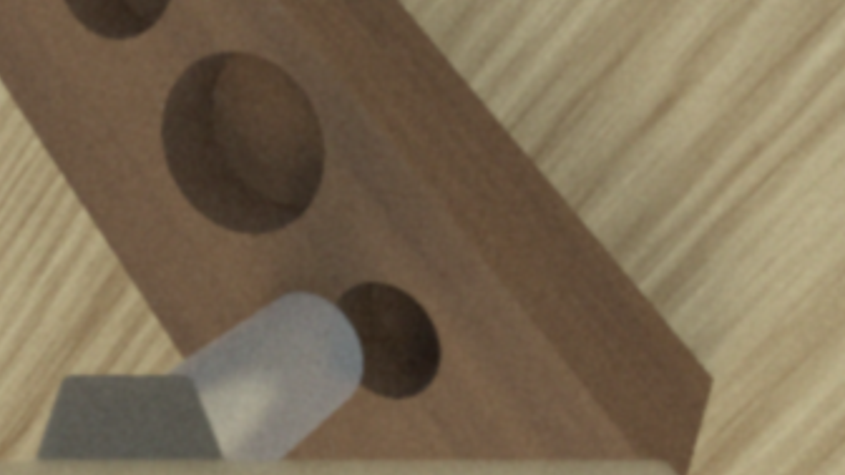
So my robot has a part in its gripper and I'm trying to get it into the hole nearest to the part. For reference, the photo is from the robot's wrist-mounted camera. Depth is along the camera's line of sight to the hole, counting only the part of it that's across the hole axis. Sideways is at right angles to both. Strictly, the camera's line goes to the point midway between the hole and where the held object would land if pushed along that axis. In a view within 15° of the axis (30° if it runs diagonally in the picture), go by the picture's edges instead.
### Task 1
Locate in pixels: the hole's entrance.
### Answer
(384, 340)

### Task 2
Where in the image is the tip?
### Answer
(310, 349)

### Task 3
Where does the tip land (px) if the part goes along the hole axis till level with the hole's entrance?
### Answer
(319, 341)

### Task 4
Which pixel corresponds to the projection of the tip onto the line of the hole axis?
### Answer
(375, 349)

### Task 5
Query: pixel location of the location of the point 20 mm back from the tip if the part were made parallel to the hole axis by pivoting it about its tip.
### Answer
(250, 403)

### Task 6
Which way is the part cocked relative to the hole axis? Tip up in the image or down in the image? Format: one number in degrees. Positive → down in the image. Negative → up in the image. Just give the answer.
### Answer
3

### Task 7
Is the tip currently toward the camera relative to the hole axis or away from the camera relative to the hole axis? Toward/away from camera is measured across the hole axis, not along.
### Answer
Away

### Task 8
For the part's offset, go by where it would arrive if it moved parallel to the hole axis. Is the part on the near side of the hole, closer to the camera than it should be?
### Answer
No

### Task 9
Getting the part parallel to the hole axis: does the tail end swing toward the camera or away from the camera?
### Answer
Toward

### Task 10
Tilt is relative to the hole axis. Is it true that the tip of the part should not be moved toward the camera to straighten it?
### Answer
Yes
